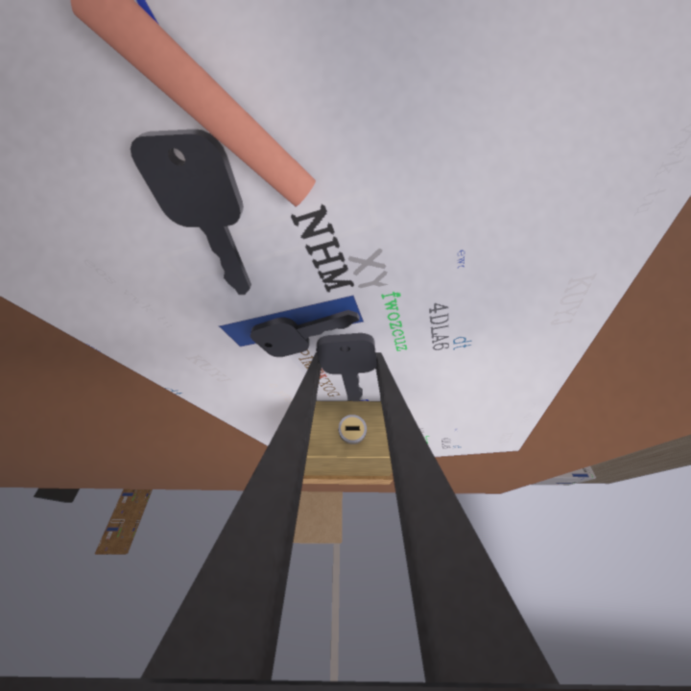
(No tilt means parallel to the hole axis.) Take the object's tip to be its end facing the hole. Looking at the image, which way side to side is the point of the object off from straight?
Right
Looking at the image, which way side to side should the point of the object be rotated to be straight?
Left
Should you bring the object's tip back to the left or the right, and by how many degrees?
The left, 8°
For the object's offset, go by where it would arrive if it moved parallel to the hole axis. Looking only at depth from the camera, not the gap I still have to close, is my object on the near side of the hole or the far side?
It's on the far side.
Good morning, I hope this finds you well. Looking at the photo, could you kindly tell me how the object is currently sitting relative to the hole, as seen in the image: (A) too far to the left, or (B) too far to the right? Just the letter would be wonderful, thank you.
B
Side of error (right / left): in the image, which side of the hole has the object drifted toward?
Right
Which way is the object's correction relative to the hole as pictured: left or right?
Left
